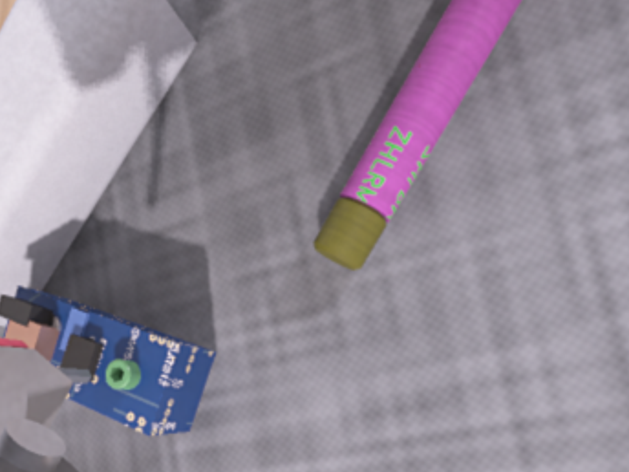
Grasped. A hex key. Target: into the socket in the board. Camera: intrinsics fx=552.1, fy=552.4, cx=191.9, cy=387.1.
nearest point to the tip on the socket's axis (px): [86, 371]
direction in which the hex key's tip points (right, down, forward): [0.13, -0.01, 0.99]

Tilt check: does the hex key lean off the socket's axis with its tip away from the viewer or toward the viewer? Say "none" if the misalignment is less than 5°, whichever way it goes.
away

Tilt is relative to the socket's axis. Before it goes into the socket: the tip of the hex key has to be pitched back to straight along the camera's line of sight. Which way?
Toward the lens

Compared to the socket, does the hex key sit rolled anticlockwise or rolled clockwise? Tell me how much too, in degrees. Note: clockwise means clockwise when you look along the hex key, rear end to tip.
Can't tell exactly from this view: probably between 34° clockwise and 3° anticlockwise. A closer look or another angle would help.
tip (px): [84, 376]

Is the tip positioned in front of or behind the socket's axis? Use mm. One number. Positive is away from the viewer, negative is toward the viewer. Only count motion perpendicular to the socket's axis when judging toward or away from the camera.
0

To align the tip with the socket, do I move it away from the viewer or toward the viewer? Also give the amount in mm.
0 mm
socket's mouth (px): [117, 374]
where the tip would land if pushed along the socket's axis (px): [115, 378]
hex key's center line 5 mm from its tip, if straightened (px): [69, 375]
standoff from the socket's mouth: 11 mm
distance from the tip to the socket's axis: 1 mm
